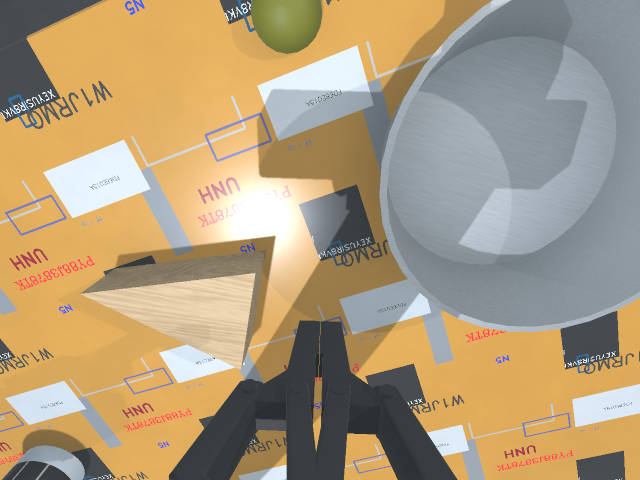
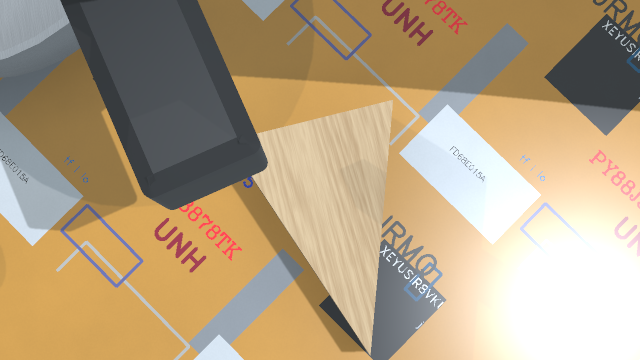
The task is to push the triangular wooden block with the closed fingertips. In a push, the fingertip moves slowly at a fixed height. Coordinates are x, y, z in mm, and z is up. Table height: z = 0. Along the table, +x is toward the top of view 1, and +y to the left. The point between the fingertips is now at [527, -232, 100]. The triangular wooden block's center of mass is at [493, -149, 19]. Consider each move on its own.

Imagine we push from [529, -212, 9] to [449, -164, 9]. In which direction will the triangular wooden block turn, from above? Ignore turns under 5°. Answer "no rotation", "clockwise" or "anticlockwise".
clockwise

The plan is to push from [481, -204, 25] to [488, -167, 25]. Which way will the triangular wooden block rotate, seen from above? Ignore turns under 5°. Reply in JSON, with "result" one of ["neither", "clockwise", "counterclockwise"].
{"result": "neither"}

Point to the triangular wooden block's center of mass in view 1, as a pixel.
[202, 299]

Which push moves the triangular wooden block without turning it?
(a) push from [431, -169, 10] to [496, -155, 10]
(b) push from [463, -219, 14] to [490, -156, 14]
(b)

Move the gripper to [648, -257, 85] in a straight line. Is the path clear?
Yes

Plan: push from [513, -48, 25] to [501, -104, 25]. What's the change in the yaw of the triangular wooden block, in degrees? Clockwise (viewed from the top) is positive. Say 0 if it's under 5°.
0
